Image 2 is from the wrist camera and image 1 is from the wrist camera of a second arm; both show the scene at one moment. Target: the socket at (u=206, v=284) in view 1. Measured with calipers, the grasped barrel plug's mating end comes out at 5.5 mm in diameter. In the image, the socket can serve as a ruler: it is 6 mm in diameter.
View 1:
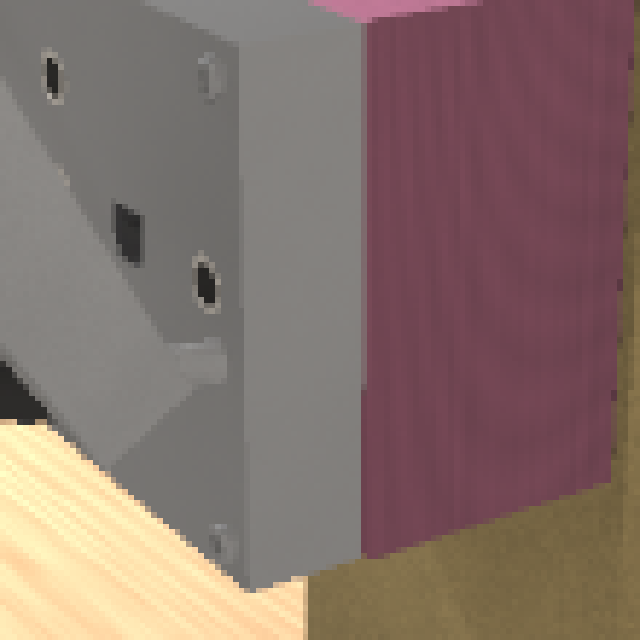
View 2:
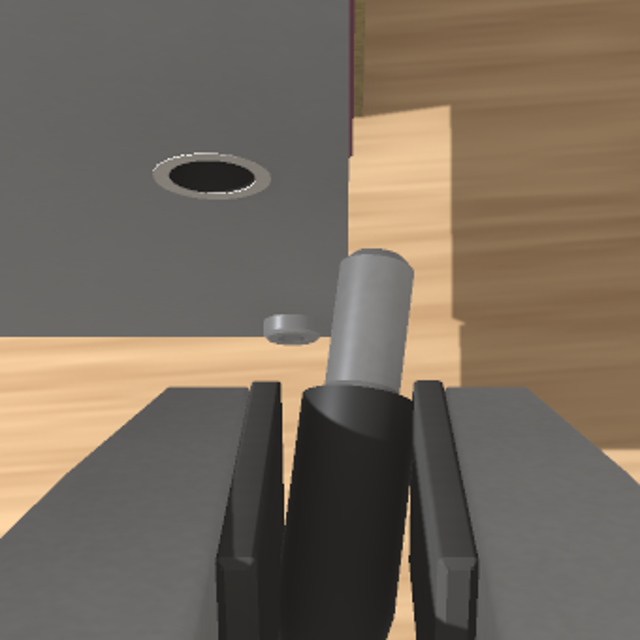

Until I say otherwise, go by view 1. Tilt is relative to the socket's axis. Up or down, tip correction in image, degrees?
Up 5.4°
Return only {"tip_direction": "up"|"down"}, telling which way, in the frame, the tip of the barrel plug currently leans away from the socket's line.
{"tip_direction": "down"}
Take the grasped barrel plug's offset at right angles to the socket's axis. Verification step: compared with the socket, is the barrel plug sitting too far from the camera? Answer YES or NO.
NO
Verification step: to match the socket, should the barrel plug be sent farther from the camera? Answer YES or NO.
YES
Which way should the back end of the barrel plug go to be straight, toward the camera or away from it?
Toward the camera, by 5.2°.
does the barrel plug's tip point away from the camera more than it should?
no
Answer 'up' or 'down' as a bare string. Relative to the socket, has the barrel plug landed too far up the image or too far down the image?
down
